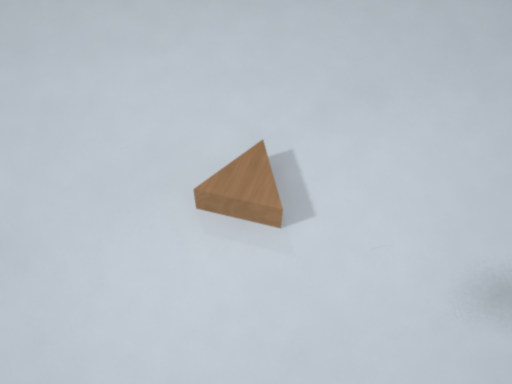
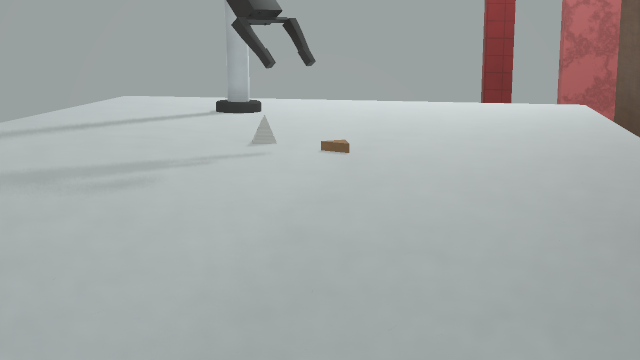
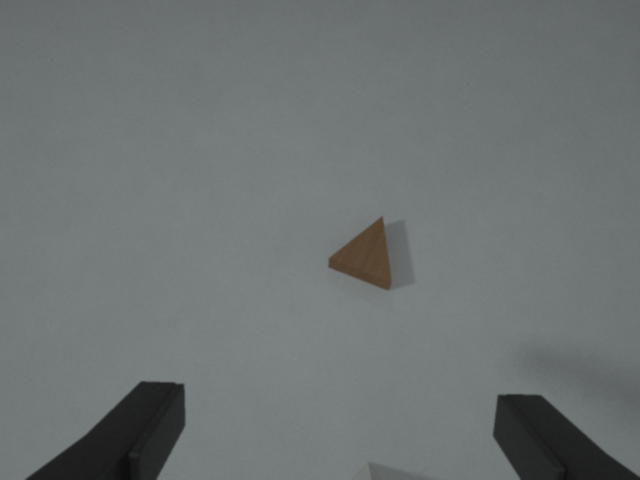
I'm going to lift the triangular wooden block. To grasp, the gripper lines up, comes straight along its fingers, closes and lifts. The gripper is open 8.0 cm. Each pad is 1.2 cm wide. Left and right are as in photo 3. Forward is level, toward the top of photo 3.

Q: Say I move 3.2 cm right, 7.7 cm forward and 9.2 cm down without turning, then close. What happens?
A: The fingers miss it, and close on air.

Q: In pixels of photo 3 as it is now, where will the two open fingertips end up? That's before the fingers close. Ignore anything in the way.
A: (313, 278) and (456, 283)

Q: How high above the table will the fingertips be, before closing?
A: 2.2 cm

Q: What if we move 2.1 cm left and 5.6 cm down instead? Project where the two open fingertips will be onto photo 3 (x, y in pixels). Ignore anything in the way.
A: (169, 424) and (380, 432)

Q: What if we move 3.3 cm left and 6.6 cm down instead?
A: (148, 427) and (348, 434)
